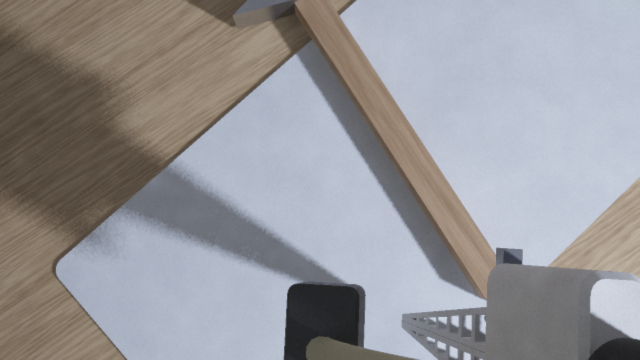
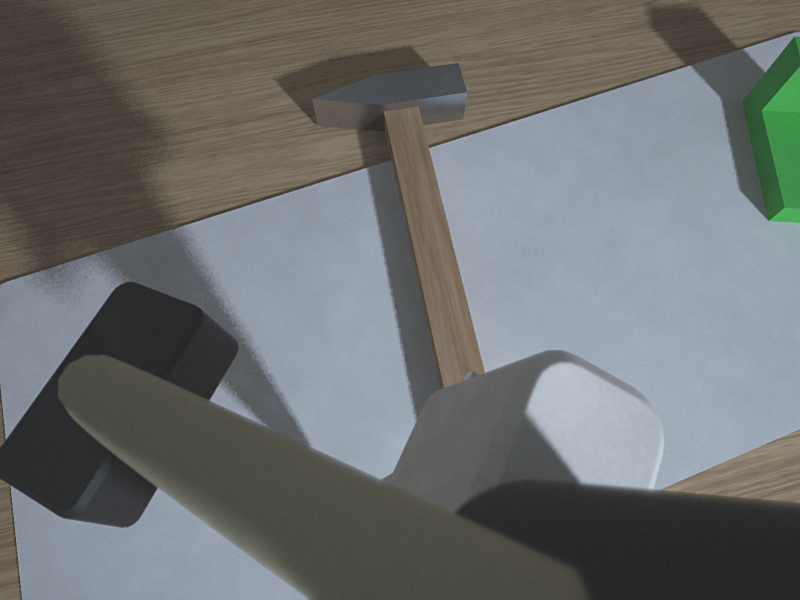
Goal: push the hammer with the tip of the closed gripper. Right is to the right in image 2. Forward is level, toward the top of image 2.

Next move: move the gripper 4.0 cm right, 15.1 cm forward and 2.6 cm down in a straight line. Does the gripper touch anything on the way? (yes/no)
yes
